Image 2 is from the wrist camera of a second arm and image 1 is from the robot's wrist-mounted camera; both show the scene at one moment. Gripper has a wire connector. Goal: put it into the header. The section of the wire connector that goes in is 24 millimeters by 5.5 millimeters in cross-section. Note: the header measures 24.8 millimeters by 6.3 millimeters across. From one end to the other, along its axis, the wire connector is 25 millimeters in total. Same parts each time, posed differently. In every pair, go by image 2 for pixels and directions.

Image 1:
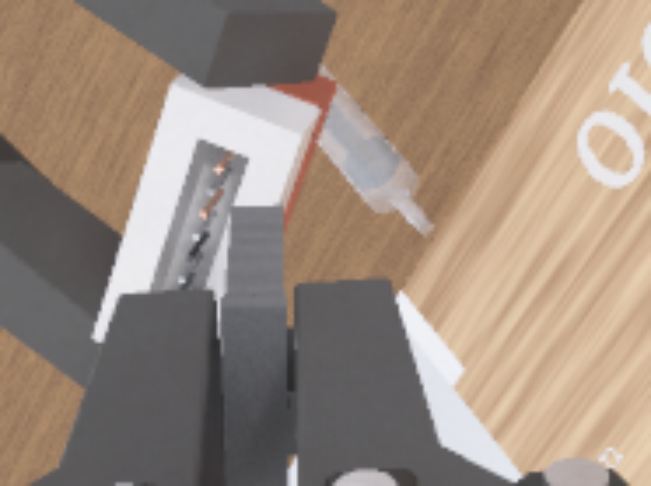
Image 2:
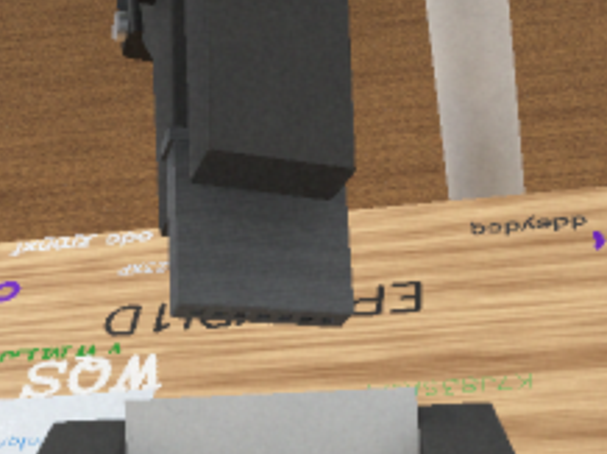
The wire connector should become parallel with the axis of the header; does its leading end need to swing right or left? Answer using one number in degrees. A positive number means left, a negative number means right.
0

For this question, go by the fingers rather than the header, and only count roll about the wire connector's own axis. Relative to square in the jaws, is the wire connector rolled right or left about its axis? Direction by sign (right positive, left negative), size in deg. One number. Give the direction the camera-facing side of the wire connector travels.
-3

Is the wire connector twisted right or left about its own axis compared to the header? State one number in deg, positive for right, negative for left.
19

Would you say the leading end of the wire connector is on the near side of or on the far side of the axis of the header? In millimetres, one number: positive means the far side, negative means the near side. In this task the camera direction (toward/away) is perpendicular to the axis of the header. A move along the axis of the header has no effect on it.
10.9
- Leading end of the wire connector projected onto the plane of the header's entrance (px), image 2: [267, 404]
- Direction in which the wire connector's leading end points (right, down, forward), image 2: [0.06, 0.96, -0.27]
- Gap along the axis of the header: 11.9 mm

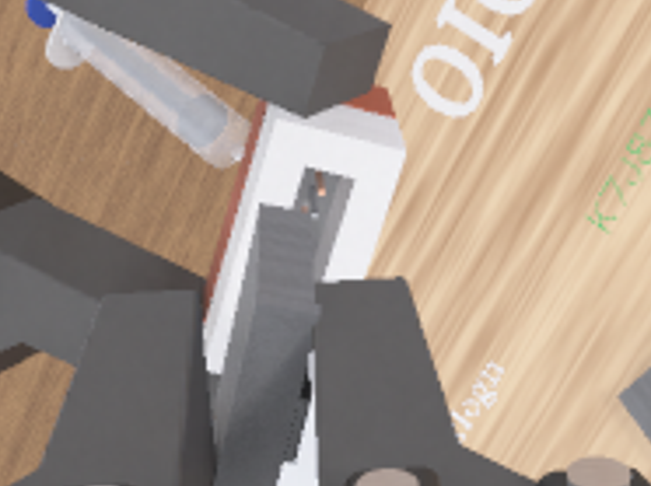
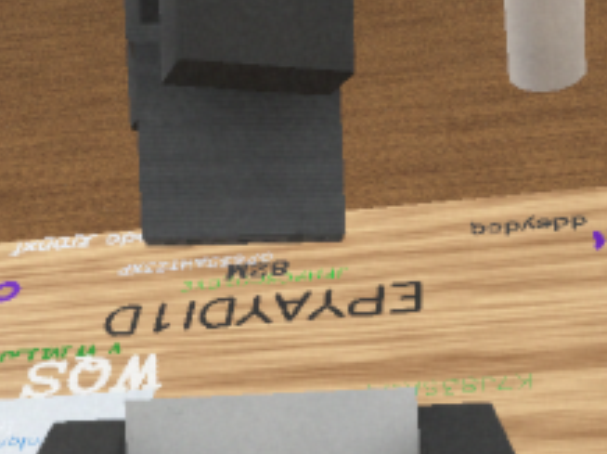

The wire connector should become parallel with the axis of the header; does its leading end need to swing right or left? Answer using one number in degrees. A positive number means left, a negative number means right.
0

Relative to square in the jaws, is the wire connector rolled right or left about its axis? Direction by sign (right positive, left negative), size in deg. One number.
-16

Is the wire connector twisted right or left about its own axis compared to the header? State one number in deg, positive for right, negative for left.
3

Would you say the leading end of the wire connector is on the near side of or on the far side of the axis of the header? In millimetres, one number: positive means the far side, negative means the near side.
-5.9
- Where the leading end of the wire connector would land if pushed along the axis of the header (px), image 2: [251, 395]
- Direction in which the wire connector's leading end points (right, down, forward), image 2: [0.04, 1.00, -0.01]
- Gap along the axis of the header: 18.6 mm

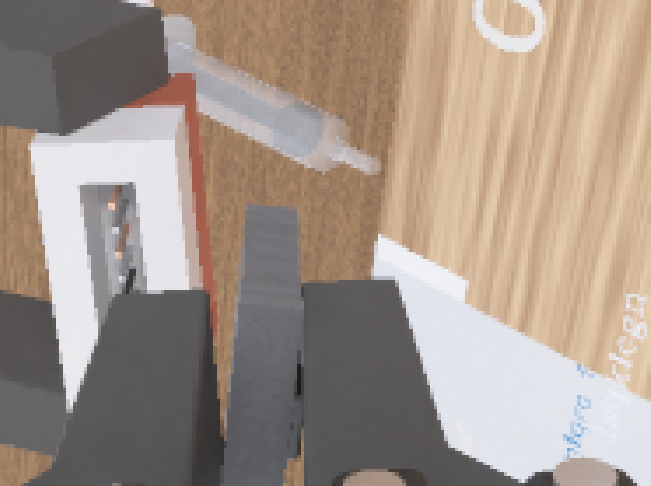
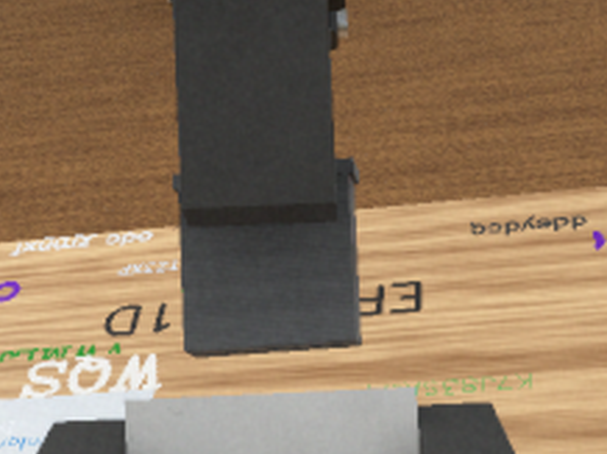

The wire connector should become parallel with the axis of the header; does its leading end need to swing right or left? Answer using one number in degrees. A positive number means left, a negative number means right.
0

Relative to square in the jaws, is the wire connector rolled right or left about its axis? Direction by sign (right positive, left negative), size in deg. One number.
-9

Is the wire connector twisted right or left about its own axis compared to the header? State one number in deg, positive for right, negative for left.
-9

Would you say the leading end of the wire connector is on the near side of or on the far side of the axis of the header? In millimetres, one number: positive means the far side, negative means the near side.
16.8
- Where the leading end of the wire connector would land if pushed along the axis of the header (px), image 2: [275, 407]
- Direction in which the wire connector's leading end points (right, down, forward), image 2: [0.05, 0.99, -0.09]
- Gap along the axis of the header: 8.0 mm

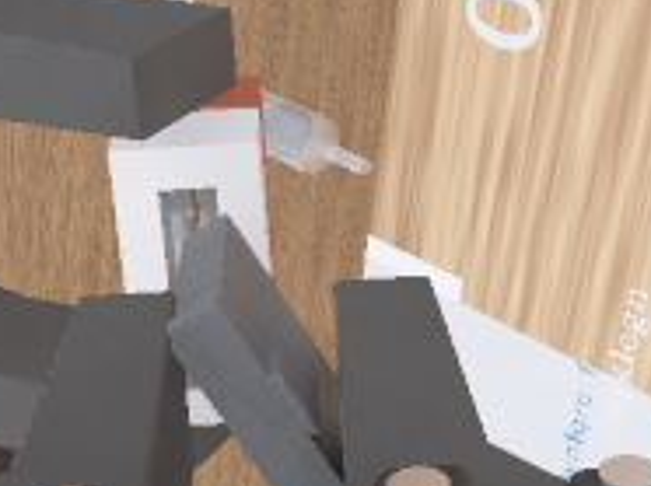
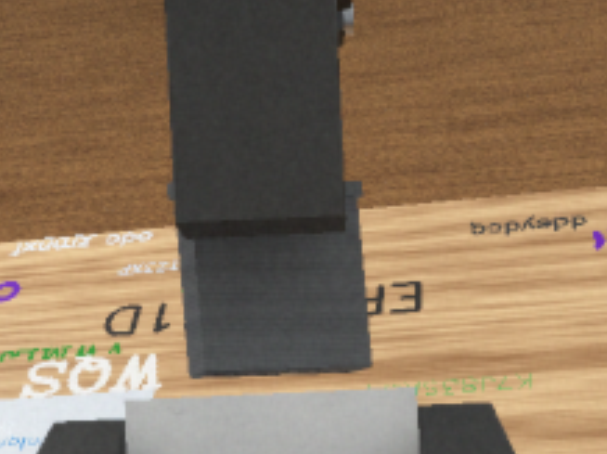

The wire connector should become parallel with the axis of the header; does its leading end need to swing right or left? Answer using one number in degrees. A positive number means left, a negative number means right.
2

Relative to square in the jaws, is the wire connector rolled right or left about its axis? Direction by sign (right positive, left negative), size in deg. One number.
28

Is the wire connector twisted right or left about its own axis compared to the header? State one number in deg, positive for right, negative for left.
28

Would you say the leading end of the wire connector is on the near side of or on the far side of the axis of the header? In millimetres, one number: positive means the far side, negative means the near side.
7.4
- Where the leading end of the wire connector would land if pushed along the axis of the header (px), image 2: [284, 402]
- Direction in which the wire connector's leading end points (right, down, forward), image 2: [0.09, 0.99, -0.05]
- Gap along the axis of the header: 3.8 mm

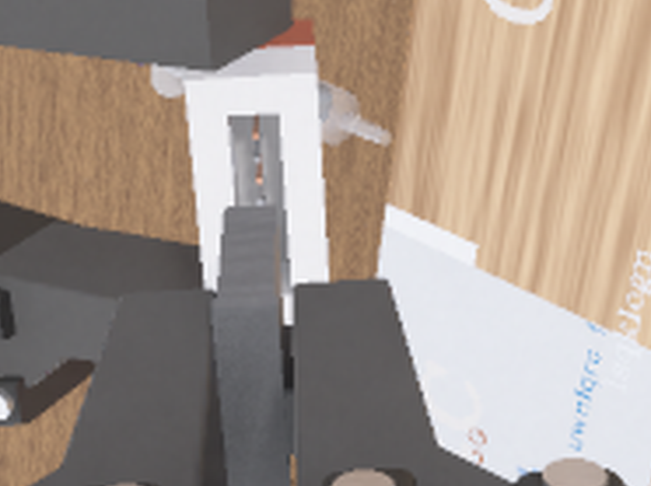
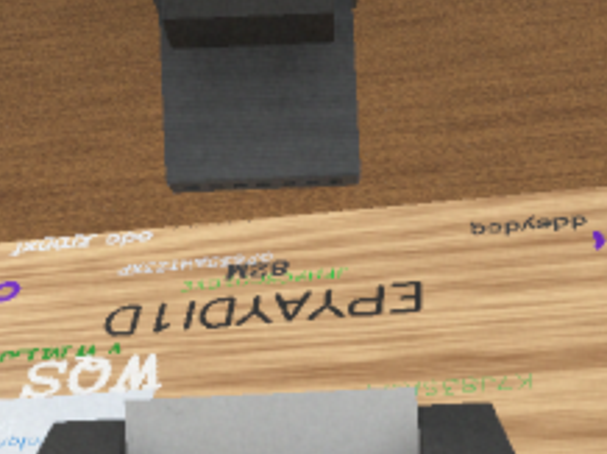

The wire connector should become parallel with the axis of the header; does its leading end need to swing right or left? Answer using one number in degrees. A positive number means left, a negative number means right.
0

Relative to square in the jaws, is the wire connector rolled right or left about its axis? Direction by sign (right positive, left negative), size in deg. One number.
0

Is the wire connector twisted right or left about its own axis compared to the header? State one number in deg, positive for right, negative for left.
0

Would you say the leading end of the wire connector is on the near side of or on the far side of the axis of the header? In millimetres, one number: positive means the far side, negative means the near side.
0.0
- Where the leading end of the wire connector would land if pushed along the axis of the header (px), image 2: [273, 398]
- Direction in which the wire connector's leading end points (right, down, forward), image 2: [0.05, 1.00, -0.05]
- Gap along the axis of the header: 26.9 mm
